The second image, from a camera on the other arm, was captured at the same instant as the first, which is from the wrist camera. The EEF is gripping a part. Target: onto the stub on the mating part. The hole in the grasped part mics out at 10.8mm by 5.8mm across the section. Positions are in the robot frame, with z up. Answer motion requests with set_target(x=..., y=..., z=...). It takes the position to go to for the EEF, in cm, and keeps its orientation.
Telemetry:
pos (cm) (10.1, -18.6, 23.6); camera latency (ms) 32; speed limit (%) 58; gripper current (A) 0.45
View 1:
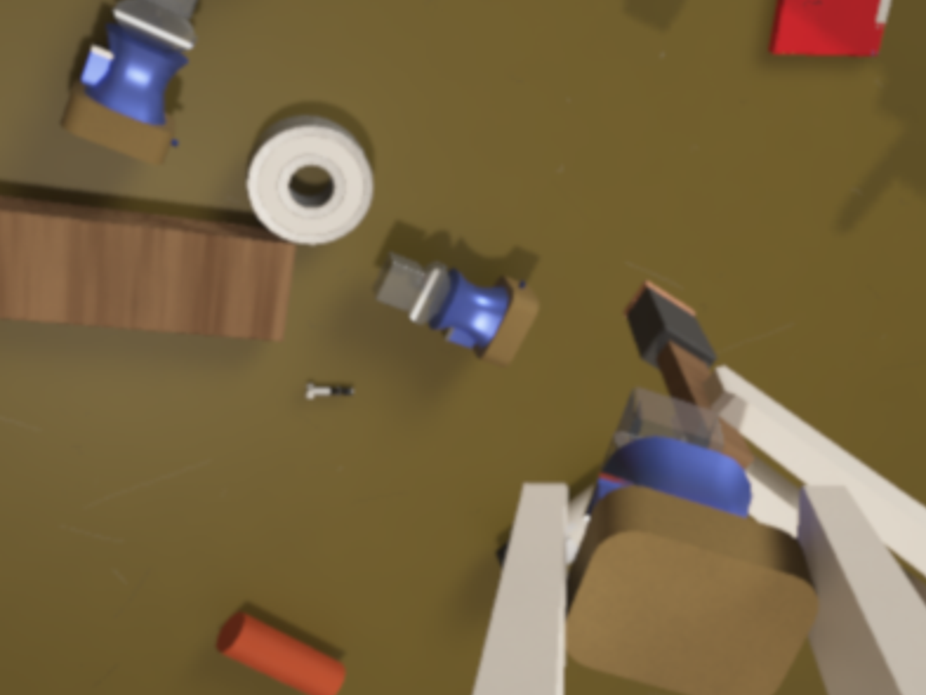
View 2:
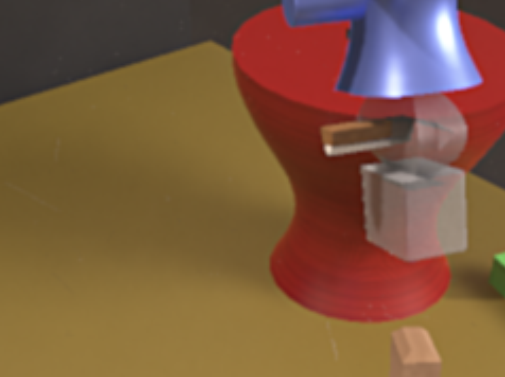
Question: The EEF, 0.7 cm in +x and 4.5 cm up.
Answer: set_target(x=10.8, y=-18.6, z=28.1)
